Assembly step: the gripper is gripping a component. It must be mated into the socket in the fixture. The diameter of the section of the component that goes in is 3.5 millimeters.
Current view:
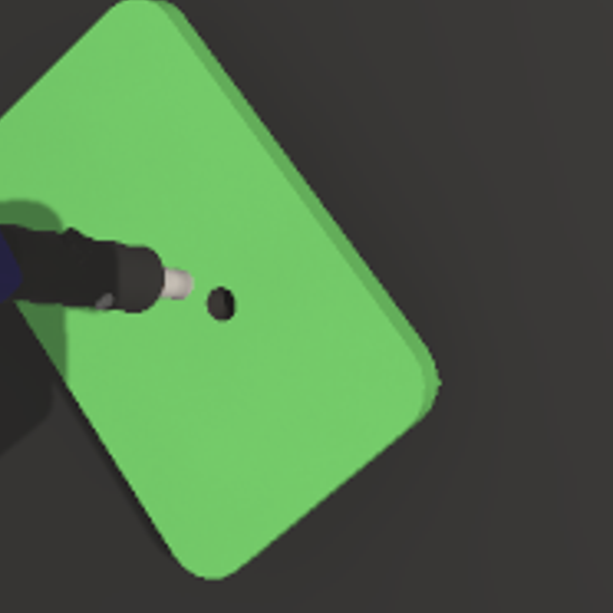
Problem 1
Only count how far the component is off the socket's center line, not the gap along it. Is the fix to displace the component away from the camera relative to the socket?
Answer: Yes
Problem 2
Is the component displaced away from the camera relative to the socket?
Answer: No
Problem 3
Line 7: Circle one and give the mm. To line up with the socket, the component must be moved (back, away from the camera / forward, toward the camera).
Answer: Back, away from the camera, 1.4 mm
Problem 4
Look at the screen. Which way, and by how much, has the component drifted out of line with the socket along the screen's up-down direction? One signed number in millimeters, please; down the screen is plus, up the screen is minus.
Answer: -3.6 mm
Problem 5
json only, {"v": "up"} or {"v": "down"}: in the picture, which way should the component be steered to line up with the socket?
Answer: {"v": "down"}
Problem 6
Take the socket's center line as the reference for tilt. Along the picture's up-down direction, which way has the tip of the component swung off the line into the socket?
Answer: Downward
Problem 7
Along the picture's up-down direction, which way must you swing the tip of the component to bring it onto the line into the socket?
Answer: Upward
